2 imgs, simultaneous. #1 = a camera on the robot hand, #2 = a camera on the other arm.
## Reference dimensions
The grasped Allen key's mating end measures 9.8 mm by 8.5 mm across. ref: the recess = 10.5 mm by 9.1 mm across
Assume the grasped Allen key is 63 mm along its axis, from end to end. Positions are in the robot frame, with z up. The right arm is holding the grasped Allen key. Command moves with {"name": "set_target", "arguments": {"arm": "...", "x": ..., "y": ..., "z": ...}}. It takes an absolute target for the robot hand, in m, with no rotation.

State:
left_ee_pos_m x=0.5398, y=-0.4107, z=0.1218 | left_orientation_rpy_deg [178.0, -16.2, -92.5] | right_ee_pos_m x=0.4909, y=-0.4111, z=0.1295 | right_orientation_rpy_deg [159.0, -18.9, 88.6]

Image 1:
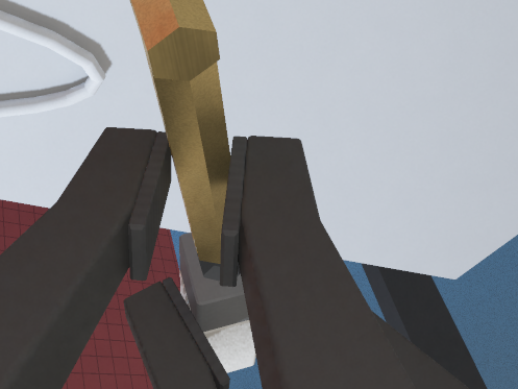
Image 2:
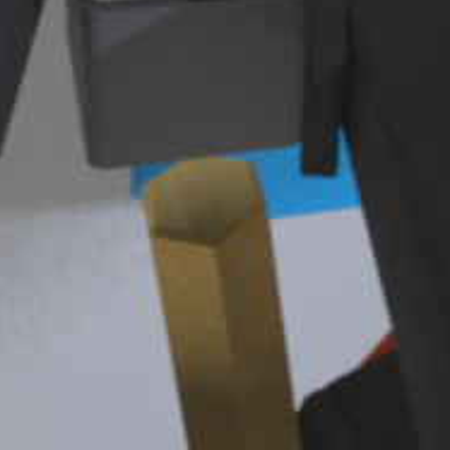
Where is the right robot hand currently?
x=0.4909, y=-0.4111, z=0.1295
